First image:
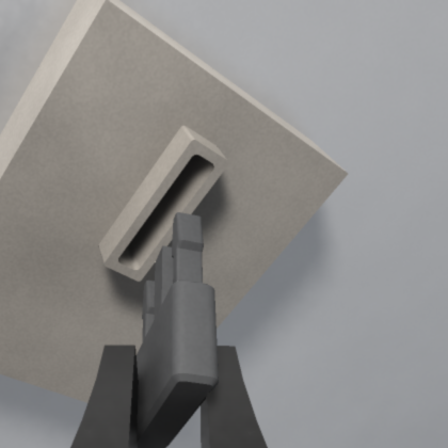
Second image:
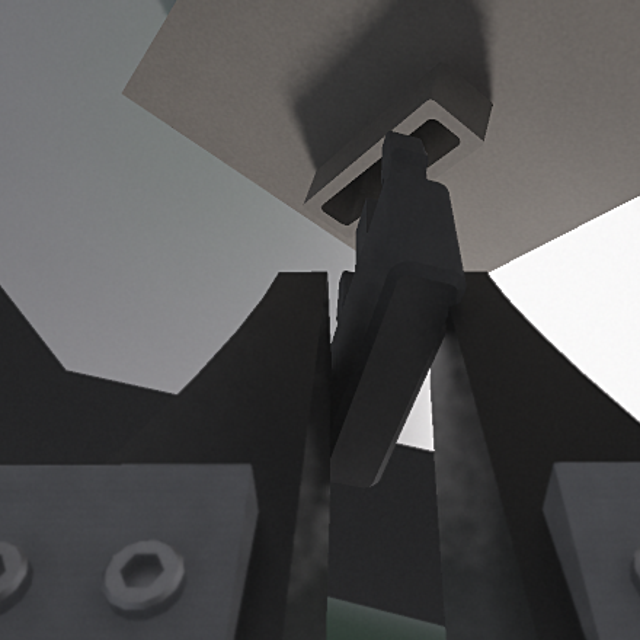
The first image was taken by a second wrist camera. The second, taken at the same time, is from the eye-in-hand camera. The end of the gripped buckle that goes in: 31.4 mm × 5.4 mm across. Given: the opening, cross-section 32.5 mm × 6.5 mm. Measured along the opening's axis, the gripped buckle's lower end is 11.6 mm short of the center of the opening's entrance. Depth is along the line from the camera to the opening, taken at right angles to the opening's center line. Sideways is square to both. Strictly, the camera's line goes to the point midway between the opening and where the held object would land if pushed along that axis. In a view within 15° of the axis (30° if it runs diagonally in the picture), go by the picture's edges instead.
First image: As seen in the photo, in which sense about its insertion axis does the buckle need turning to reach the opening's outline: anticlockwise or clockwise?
clockwise
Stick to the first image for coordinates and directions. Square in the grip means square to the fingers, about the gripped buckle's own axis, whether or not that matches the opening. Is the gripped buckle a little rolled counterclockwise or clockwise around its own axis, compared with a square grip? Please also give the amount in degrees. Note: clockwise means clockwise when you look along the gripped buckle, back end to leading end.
Clockwise, 16 degrees
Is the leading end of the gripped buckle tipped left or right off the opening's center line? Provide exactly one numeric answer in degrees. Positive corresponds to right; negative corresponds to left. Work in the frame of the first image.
20
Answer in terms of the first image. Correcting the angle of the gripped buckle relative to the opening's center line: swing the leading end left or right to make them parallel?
Left
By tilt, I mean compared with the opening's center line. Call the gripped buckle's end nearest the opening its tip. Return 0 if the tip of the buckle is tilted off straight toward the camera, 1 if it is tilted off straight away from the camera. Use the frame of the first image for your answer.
0
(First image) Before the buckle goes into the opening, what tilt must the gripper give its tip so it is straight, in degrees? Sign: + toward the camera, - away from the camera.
-13°
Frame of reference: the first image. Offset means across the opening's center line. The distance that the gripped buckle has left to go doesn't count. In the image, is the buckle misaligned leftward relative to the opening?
Yes
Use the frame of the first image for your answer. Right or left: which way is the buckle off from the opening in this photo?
It's off to the left.
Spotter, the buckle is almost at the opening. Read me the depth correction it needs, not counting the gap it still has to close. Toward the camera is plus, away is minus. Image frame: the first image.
+3 mm
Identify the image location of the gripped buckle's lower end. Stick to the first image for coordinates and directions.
(170, 254)
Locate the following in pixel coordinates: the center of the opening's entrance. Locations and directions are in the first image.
(164, 215)
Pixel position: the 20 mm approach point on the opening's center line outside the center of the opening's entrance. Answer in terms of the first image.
(187, 259)
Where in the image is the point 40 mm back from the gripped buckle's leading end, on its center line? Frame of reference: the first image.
(169, 419)
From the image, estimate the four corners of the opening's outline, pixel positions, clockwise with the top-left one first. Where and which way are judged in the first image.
(195, 152), (216, 165), (137, 271), (116, 261)
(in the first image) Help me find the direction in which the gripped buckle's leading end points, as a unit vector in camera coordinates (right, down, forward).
[0.02, -0.84, 0.55]
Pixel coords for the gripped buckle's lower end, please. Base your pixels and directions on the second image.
(377, 217)
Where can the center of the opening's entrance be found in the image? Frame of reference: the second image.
(384, 177)
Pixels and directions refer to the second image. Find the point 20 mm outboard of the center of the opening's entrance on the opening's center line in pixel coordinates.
(354, 270)
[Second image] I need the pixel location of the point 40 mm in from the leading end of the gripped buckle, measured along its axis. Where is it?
(383, 394)
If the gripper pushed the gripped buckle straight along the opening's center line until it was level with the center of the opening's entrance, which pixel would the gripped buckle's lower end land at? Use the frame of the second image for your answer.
(394, 164)
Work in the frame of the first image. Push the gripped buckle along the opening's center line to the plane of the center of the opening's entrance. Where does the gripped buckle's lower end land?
(158, 229)
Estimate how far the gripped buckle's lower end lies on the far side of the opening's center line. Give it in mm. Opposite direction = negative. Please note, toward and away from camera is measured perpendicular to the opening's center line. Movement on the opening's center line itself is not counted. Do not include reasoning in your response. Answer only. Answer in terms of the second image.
-4
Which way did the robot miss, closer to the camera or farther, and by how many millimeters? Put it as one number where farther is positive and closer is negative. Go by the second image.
-4 mm
